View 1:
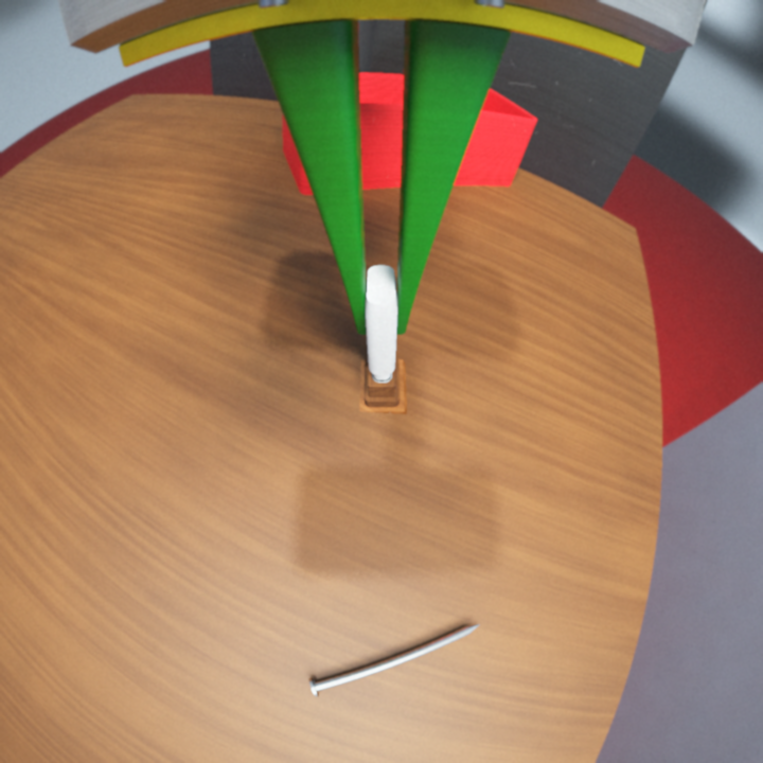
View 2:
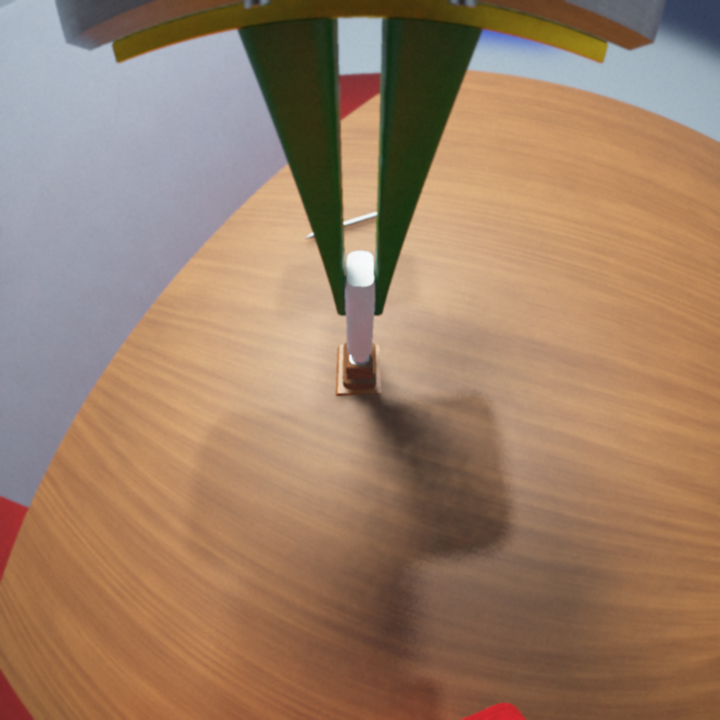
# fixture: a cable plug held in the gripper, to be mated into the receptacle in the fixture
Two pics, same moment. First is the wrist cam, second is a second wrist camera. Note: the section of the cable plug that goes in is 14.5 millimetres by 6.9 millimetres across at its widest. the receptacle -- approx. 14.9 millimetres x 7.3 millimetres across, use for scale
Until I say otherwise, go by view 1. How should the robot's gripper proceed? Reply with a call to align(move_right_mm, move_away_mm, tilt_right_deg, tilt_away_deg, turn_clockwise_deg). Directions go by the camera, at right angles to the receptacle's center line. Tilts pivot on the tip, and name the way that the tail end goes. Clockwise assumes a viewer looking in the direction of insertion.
align(0.1, -0.1, 0, 0, 0)
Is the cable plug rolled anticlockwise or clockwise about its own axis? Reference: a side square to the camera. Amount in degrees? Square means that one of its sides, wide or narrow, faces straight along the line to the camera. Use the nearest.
Clockwise, 0.3°
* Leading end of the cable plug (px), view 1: (381, 365)
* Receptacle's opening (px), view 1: (382, 366)
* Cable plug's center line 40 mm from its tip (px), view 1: (381, 302)
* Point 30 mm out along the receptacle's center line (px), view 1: (382, 321)
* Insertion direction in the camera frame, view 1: [0.00, 0.51, 0.86]
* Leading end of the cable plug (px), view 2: (359, 349)
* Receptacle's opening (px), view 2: (359, 349)
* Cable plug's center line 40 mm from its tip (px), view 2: (360, 286)
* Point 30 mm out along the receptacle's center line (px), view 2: (359, 304)
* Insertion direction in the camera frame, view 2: [0.00, 0.55, 0.84]
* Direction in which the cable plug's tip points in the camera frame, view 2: [0.00, 0.55, 0.84]
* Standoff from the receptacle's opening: 0.2 mm
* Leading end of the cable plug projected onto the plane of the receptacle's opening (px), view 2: (359, 349)
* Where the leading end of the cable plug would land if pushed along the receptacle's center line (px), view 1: (381, 366)
